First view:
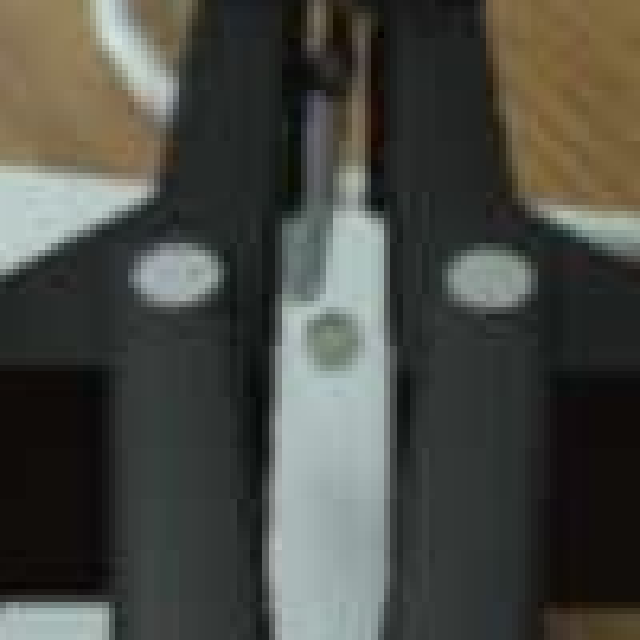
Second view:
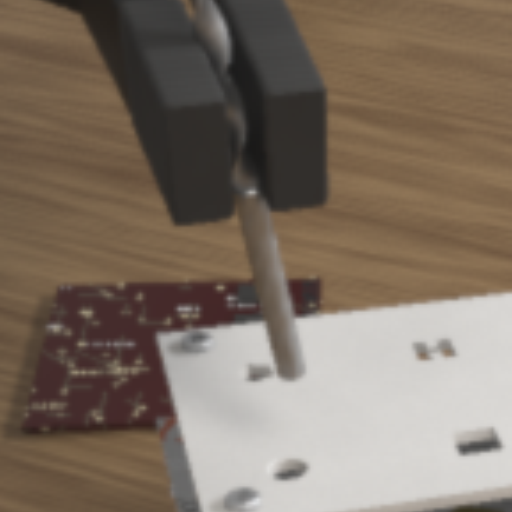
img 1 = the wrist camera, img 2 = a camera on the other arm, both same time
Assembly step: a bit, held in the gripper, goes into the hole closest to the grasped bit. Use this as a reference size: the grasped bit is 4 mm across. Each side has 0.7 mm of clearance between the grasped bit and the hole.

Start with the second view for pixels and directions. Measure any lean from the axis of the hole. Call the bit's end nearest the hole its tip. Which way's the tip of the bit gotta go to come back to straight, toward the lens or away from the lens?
Toward
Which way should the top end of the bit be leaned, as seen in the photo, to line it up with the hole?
Right
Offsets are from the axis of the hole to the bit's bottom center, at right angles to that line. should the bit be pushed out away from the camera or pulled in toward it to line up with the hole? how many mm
pulled in toward the camera, 2 mm
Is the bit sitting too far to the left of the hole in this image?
No
